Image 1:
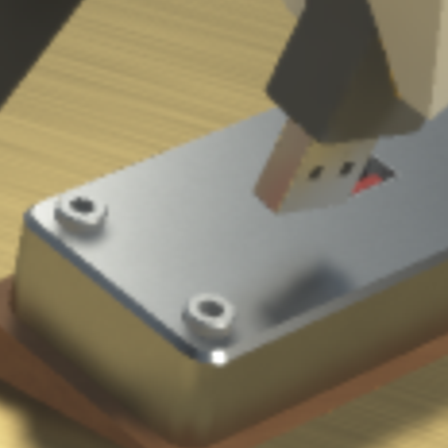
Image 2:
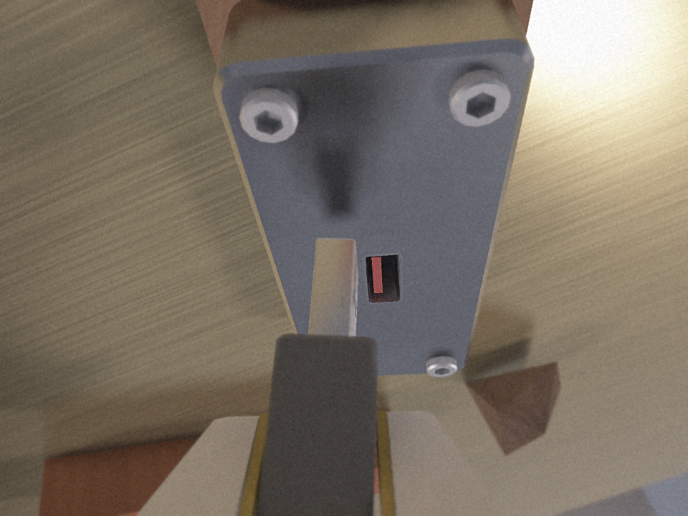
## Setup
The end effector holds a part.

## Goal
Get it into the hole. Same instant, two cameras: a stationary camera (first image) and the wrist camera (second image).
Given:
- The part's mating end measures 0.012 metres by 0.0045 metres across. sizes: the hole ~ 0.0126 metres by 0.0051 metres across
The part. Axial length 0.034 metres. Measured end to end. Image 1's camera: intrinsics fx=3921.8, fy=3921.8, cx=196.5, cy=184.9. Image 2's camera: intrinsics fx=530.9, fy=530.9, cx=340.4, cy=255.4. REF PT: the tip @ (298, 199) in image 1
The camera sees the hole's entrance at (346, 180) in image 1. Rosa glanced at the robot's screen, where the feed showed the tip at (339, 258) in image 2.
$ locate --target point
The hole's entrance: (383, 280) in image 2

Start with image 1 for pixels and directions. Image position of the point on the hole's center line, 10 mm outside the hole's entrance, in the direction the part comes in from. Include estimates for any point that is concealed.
(362, 110)
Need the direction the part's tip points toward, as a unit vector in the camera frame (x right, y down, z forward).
[-0.38, 0.80, 0.47]
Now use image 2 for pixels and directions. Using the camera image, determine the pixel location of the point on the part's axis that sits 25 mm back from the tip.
(325, 476)
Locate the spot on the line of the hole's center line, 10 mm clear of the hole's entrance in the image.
(387, 338)
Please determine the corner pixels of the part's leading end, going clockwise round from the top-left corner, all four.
(316, 236), (355, 237), (358, 276), (325, 275)
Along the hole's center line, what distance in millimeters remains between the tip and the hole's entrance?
6.4 mm
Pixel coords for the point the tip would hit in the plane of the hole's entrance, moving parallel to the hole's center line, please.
(338, 218)
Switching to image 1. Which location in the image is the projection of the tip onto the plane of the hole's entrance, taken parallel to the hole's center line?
(288, 244)
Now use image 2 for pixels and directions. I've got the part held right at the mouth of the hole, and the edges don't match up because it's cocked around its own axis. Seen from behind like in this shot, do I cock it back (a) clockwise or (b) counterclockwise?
b
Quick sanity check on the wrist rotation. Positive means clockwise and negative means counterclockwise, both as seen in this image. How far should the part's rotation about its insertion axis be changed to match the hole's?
-2.1°
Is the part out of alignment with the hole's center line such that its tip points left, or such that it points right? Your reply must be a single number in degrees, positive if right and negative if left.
4.7
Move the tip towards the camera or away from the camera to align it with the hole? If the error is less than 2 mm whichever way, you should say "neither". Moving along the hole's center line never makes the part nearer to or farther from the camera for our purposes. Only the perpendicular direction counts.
Away
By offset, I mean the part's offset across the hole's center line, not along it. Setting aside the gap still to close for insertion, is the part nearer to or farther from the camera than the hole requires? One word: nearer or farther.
nearer
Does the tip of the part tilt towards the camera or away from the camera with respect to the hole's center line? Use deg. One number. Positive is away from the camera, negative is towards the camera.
-13.3
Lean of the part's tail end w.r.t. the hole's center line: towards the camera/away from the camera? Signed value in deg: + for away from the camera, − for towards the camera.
13.3
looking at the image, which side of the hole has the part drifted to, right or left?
left
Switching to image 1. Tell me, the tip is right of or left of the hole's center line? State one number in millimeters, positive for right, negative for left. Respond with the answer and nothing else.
-4.9
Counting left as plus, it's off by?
4.9 mm
